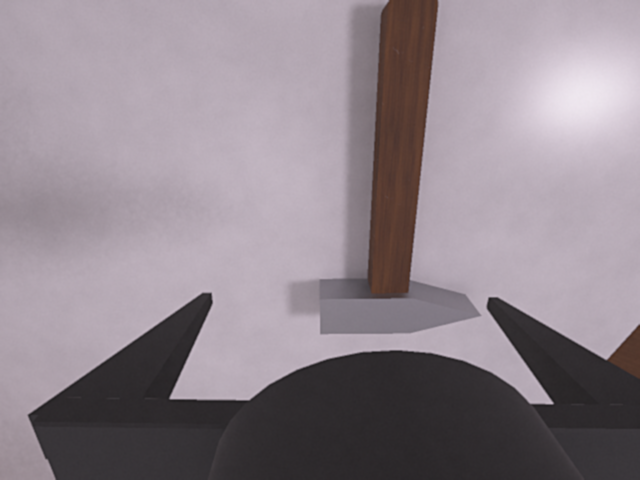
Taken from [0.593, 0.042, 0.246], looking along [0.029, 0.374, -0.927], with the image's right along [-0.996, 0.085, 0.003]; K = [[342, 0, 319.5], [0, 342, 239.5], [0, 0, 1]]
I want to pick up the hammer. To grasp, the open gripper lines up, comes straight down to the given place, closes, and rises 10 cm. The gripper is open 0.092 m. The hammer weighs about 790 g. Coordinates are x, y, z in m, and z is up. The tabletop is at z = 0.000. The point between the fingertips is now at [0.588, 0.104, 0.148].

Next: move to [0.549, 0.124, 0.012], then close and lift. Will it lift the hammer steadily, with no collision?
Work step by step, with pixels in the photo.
Open fingertips: [326, 216] and [453, 218]
Their height above the table: 0.012 m
Way in: clear.
The fingers overlap it by 0.012 m from their tips.
Width at the pads: 0.028 m
Once gripped, the pads press on it head-on.
Weight: about 790 g
Center of mass: [382, 293], 0.061 m horizontally from the middle of where it's gripped
That's more twist than the pads can resist.
Answer: No
